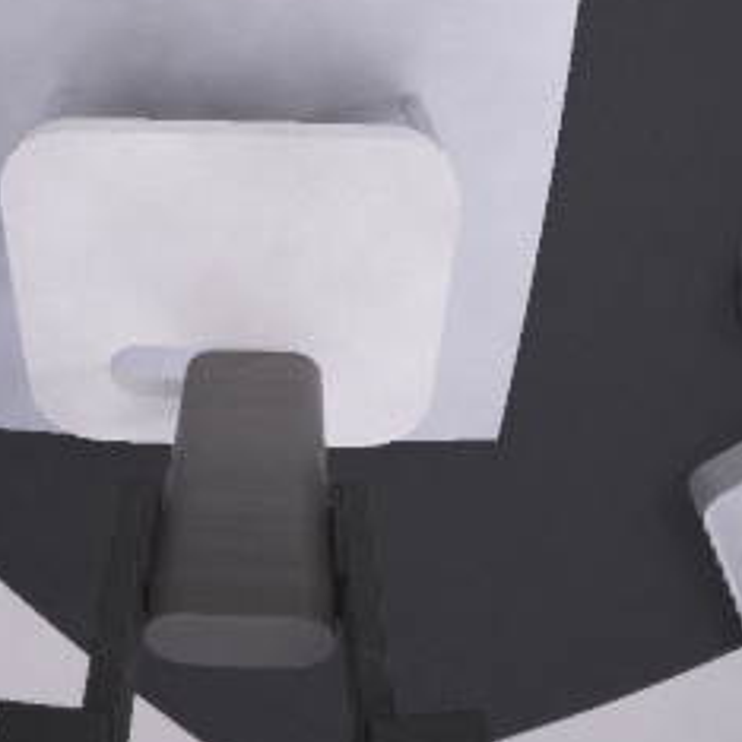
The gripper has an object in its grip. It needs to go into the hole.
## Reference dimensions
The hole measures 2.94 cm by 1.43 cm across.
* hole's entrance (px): (176, 373)
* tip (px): (253, 377)
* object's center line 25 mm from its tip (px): (249, 457)
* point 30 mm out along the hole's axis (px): (161, 472)
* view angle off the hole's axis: 39°
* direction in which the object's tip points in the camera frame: [-0.02, -0.41, 0.91]
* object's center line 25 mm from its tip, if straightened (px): (251, 460)
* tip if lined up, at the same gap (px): (175, 381)
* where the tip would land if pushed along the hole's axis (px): (253, 369)

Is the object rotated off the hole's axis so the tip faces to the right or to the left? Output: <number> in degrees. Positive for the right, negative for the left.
1

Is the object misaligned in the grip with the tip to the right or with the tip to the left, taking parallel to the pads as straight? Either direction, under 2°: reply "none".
none

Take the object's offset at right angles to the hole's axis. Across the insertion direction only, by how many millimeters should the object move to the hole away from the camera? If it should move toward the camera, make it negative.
+3.1 mm

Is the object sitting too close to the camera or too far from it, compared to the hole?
Too close

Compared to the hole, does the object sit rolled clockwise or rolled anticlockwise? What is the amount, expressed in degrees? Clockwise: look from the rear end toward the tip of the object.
0°
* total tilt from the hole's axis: 2°
